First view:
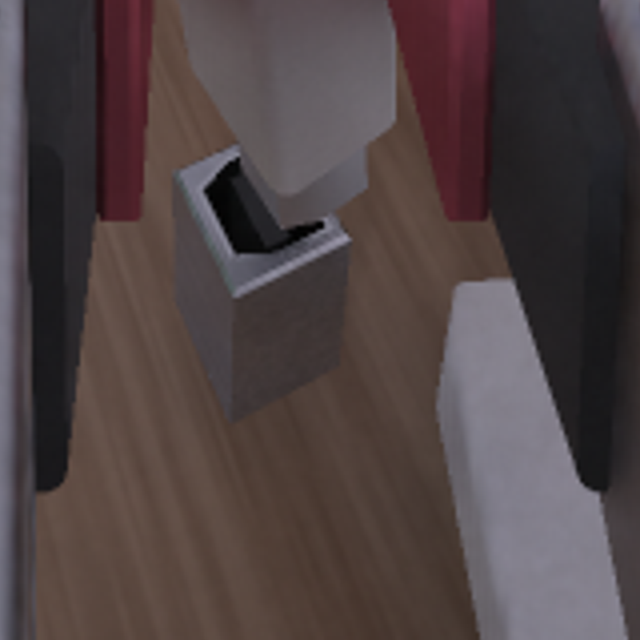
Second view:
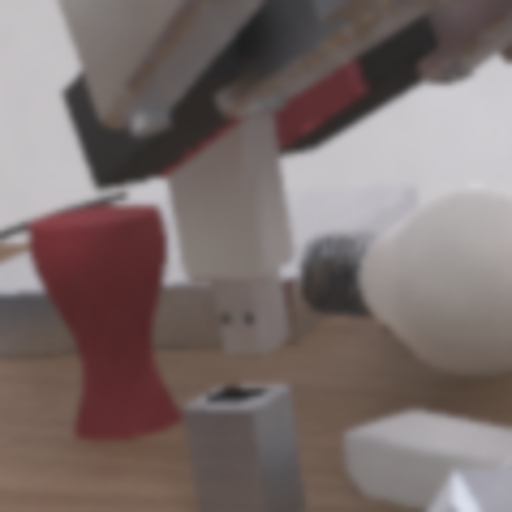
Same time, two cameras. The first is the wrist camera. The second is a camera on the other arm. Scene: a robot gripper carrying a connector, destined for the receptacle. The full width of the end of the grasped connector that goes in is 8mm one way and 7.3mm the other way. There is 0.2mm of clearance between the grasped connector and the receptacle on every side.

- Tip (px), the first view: (299, 172)
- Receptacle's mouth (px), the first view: (260, 201)
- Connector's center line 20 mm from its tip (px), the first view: (284, 26)
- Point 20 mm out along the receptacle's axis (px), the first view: (266, 42)
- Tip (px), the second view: (254, 346)
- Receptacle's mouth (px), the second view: (236, 395)
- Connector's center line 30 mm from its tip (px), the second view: (219, 145)
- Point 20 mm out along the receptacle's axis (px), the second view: (217, 260)
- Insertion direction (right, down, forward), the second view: [0.08, 0.96, 0.26]
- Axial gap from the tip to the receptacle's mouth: 6.9 mm
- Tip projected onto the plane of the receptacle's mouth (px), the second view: (260, 392)
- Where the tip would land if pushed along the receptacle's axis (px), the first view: (296, 224)
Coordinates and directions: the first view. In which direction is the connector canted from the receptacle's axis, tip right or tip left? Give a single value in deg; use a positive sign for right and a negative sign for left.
5
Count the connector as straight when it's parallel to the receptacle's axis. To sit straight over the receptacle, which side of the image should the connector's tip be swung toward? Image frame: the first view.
Left
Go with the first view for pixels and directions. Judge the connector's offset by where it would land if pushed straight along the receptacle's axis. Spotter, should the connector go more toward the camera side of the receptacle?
No
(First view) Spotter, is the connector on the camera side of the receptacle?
Yes
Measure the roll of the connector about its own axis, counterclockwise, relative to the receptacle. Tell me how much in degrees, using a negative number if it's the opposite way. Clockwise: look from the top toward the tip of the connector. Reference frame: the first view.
5
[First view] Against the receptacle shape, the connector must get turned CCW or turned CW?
CW
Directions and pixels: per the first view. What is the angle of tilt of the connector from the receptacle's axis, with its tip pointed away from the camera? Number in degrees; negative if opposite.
6
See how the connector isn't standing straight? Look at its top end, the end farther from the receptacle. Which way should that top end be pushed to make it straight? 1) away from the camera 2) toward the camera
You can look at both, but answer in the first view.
1
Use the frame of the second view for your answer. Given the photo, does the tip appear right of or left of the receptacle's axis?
Right
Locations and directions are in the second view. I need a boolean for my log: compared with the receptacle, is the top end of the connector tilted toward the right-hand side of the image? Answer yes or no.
no
